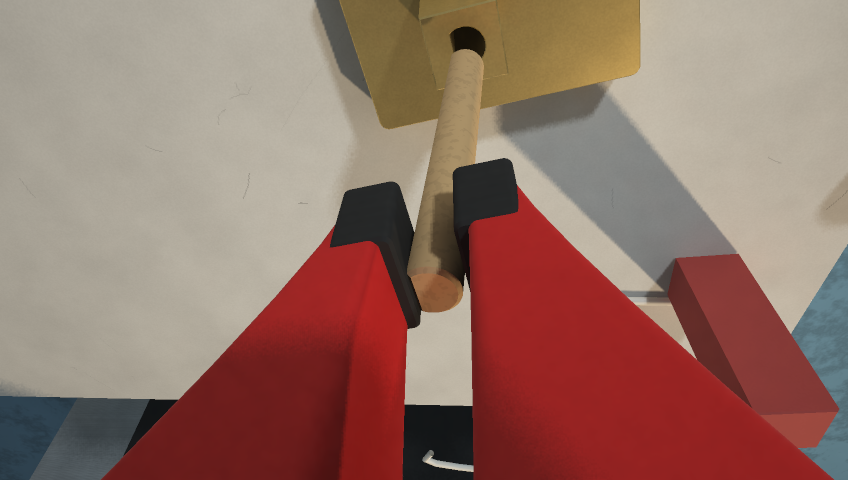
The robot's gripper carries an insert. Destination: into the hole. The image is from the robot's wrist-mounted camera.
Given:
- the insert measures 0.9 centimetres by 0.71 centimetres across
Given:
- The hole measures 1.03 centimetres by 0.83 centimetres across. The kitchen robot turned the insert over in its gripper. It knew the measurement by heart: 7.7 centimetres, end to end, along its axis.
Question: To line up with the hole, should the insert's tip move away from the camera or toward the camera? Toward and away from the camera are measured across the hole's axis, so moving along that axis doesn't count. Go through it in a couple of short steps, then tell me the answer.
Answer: Tip at (465, 66), hole at (465, 47)
Gap along the axis ≈ 9.1 mm
Pushed straight in, it lands at (463, 52)
Its miss has a component of 4.9 px away from the camera
Scale that way ≈ 3.89 px/mm
Offset = 4.9 / 3.89 = 1.3 mm
=> toward
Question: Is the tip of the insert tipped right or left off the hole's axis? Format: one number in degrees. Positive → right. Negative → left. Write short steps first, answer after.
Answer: Tip at (465, 66)
50 mm back along its center line: (447, 183)
If it were straight, that would be at (477, 178)
The difference has a component of 30.2 px left
At about 5.79 px/mm, that's 30.2 / 5.79 = 5.2 mm
Its tail end leans asin(5.2 / 50) = 6° that way, so its tip points right
=> 6
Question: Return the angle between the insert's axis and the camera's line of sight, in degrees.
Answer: 23°
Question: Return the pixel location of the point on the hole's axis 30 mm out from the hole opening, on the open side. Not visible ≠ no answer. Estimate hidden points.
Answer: (470, 98)
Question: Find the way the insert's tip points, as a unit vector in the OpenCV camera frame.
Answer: [0.12, -0.64, 0.76]
